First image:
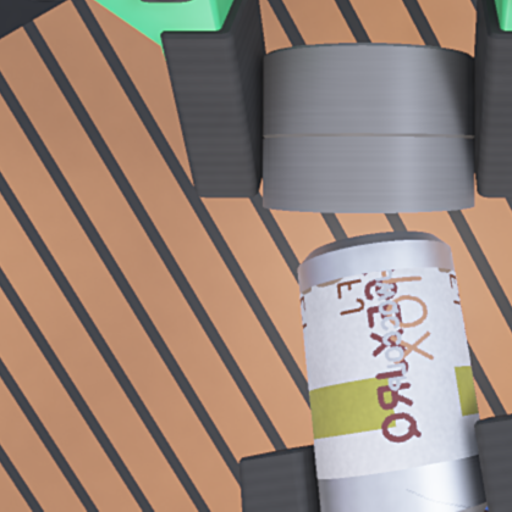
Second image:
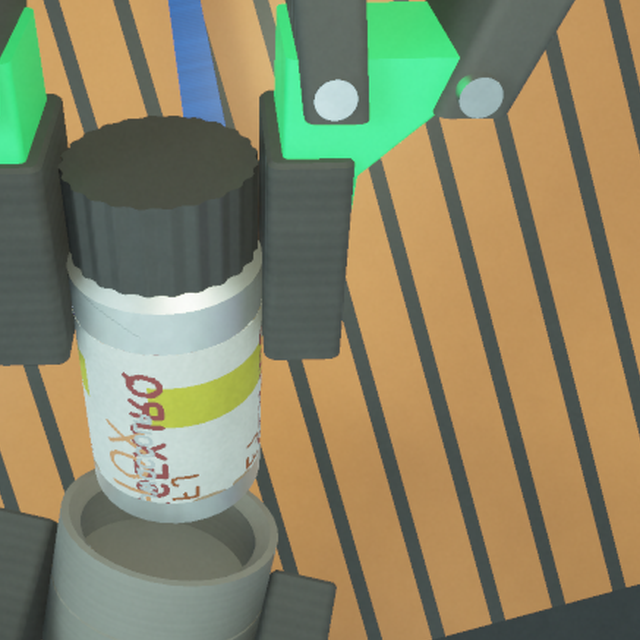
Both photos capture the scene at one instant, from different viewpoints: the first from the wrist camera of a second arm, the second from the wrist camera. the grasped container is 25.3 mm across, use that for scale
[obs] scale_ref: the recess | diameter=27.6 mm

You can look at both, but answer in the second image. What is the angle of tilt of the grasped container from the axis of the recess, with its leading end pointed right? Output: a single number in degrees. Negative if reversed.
10
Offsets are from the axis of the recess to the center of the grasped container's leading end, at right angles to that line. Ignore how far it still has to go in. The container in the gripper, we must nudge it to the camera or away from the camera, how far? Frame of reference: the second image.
To the camera, 3 mm.
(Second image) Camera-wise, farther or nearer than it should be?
Farther
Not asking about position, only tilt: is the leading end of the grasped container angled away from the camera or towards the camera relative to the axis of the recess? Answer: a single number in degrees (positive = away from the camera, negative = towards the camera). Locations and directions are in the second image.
18
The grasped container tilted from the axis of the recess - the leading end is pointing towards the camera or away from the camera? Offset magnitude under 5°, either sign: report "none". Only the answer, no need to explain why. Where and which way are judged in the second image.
away
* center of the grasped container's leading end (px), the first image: [373, 248]
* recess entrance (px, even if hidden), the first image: [369, 205]
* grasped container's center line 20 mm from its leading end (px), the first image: [390, 373]
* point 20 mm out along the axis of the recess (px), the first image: [369, 328]
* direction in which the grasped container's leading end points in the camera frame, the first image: [-0.15, -0.93, 0.33]
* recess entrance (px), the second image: [171, 516]
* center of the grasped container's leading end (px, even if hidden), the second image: [178, 466]
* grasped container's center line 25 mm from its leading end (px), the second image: [170, 342]
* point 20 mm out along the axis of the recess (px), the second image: [192, 401]
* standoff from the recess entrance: 7 mm
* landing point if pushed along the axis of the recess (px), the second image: [170, 507]
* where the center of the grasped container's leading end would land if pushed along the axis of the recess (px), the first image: [373, 204]
